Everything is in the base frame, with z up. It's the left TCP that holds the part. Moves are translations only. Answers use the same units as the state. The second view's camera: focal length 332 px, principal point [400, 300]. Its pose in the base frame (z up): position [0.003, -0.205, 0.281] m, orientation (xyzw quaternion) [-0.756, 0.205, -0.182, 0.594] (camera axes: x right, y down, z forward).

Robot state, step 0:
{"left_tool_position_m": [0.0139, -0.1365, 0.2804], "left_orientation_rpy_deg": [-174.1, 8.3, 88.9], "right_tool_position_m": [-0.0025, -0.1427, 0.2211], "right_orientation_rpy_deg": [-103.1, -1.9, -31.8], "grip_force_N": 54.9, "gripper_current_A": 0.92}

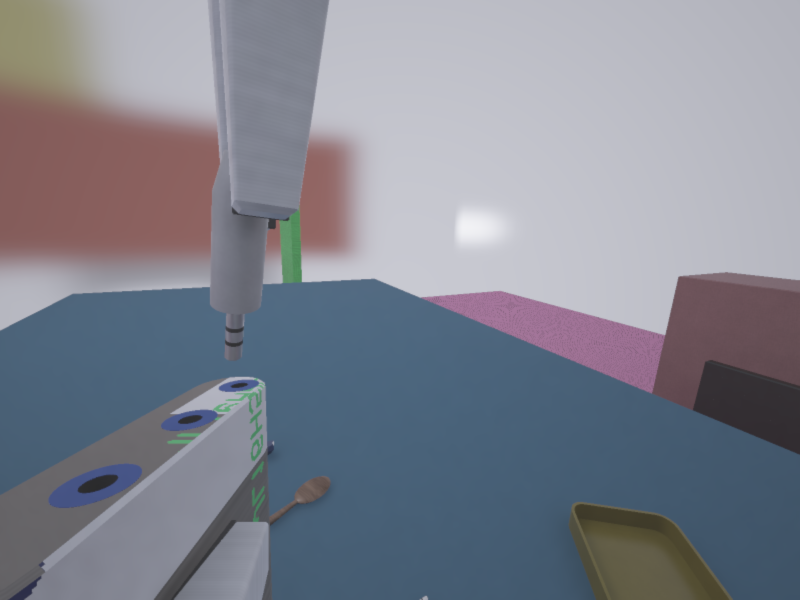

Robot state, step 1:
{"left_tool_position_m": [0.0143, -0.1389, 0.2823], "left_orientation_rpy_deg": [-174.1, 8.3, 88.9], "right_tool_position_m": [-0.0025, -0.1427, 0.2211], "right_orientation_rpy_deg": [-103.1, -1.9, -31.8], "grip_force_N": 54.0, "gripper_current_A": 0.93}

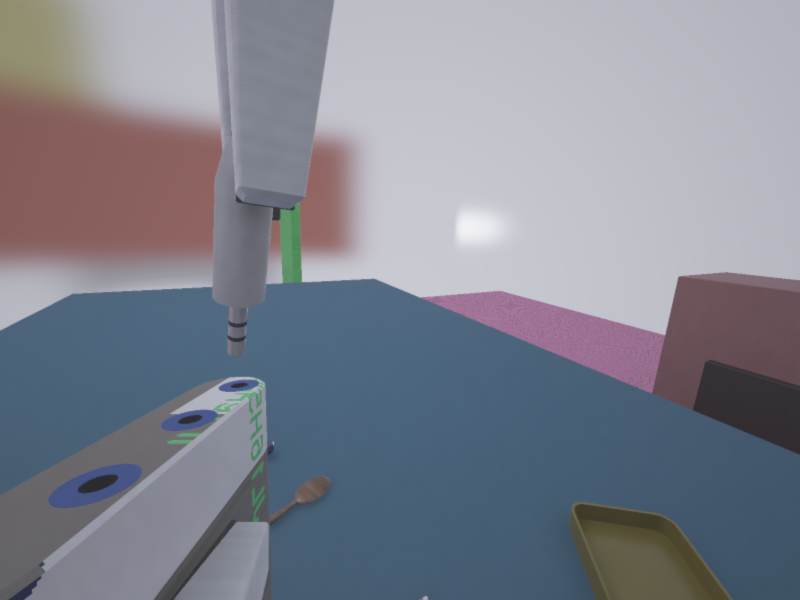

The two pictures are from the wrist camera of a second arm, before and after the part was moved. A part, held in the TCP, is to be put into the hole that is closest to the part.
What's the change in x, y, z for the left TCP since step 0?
[0.0004, -0.0024, 0.0019]
